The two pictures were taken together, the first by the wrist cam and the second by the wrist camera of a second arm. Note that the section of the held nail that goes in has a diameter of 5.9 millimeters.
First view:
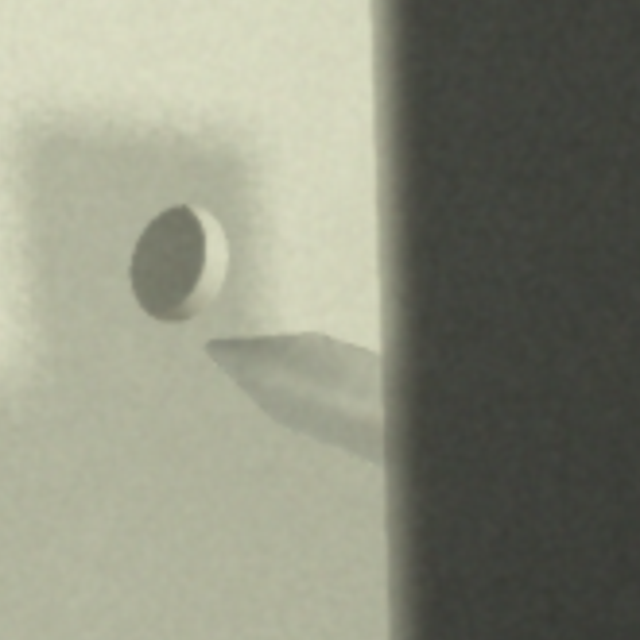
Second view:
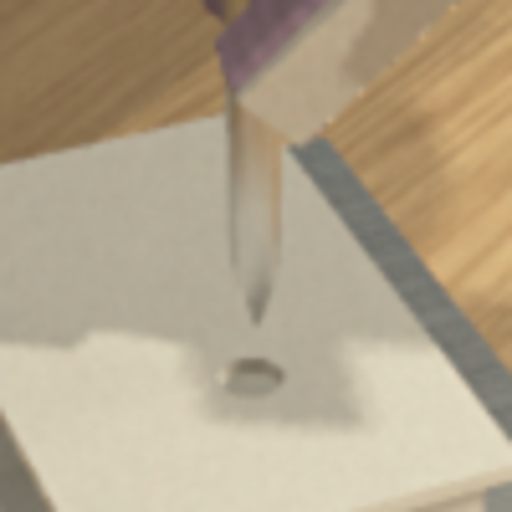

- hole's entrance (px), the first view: (180, 264)
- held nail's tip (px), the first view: (210, 347)
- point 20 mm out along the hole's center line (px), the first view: (397, 338)
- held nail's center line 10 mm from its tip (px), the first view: (317, 386)
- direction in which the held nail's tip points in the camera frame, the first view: [-0.67, -0.25, 0.70]
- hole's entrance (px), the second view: (251, 377)
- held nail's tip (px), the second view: (257, 323)
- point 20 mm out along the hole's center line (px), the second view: (248, 230)
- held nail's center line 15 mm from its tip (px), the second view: (255, 212)
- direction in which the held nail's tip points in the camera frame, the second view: [-0.01, 0.79, 0.61]
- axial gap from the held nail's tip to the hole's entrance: 4.5 mm
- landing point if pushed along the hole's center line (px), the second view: (258, 355)
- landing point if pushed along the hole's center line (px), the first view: (164, 330)
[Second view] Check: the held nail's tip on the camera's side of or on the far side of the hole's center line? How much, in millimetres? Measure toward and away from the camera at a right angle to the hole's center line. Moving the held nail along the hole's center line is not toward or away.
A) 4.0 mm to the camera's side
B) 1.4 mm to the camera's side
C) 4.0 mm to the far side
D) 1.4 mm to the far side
C
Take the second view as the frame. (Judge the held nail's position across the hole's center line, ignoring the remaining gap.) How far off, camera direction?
4.0 mm too far from the camera.
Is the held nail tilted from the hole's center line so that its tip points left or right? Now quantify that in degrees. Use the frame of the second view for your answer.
0°
